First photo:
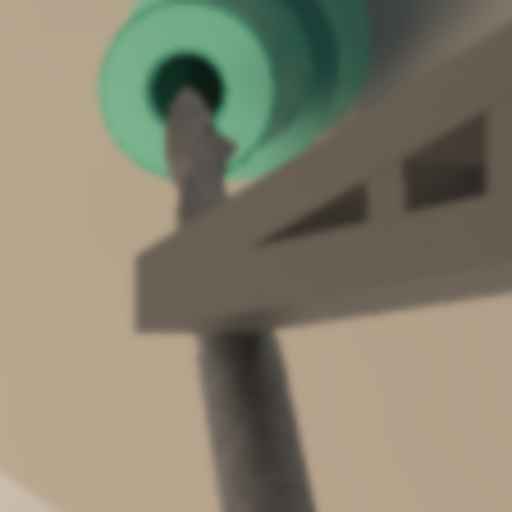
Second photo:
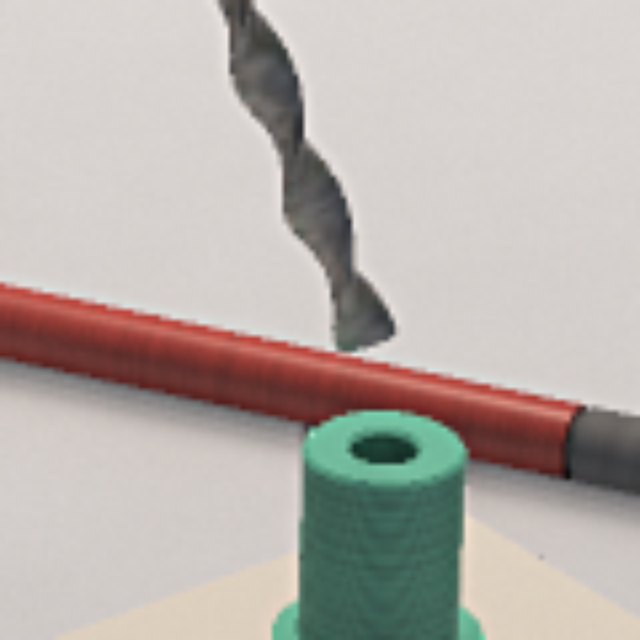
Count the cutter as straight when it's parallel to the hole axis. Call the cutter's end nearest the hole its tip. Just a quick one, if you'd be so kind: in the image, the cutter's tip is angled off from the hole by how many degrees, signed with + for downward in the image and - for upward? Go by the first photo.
-16°

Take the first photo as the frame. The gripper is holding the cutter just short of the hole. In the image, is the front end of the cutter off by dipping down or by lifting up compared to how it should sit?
up

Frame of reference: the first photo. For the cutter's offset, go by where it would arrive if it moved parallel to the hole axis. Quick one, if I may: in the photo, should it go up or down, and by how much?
Up, 0.9 mm

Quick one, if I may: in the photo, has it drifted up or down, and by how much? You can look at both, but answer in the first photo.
Down, 0.9 mm

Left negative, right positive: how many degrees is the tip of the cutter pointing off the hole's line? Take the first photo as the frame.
-14°

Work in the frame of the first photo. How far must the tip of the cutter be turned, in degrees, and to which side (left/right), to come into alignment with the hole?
14 degrees, right

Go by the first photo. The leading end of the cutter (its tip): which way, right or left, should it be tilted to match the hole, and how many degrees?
Right, 14°

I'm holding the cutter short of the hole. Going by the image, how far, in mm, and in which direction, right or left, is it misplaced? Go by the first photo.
2.4 mm, right
